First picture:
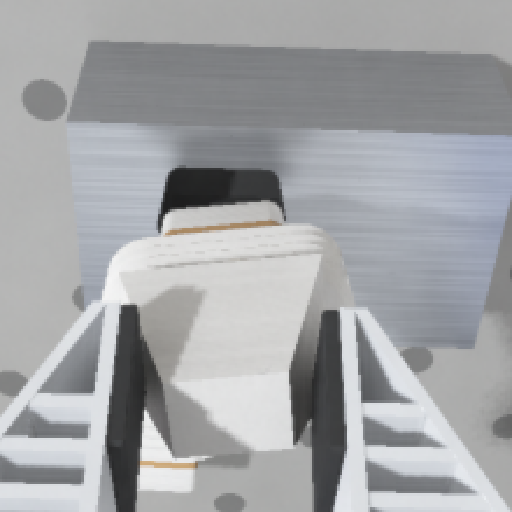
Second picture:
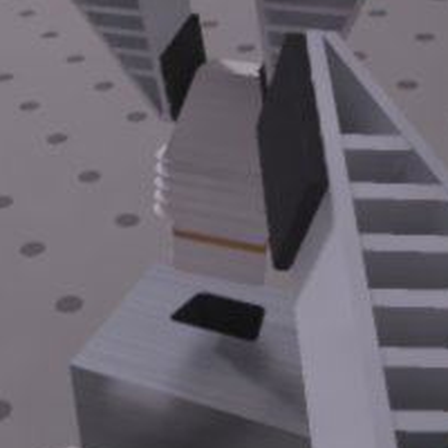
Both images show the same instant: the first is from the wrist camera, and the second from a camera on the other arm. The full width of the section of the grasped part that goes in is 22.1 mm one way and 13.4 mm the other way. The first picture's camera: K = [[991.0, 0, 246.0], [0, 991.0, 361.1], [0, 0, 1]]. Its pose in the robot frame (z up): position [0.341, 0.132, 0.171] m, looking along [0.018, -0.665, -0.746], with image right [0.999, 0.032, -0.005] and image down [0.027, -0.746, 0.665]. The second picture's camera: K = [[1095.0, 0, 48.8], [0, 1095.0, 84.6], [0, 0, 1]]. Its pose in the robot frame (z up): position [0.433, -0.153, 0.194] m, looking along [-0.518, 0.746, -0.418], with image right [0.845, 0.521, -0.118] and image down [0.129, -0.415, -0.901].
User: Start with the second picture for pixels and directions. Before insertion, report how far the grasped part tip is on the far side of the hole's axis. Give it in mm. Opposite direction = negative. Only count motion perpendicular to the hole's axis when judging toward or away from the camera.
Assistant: 0.6
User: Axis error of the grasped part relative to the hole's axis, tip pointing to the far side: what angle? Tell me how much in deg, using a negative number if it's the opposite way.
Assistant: -10
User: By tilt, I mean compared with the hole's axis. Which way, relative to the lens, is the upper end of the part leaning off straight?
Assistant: Away from the lens
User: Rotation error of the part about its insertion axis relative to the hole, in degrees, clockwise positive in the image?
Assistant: -7
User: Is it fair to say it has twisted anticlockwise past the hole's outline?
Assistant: Yes
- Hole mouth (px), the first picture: x=222, y=203
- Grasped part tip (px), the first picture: x=225, y=243
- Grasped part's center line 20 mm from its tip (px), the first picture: x=226, y=301
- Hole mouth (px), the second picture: x=221, y=314
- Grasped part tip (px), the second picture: x=223, y=267
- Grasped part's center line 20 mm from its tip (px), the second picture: x=228, y=188
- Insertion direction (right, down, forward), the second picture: [0.12, 0.90, 0.42]
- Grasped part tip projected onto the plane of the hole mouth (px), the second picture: x=226, y=312
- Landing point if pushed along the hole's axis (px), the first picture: x=226, y=198
